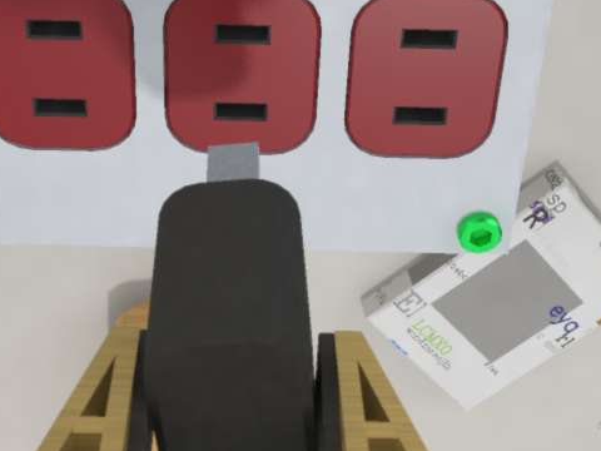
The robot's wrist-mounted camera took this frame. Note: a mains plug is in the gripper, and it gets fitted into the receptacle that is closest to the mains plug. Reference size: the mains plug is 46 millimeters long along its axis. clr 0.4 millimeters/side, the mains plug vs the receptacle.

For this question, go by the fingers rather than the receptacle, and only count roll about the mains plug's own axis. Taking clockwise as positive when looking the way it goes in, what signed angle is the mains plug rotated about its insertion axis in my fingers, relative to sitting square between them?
-7°
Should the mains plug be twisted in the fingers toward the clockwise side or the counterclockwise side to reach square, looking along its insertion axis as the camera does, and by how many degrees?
the clockwise side, 7 degrees
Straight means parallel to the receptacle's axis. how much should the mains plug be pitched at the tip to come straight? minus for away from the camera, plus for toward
+2°
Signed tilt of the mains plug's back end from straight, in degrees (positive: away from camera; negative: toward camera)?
-2°
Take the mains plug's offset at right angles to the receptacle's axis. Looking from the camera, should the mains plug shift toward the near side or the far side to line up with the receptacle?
Near side
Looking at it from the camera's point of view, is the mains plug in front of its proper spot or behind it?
behind
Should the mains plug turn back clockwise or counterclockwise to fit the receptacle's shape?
clockwise
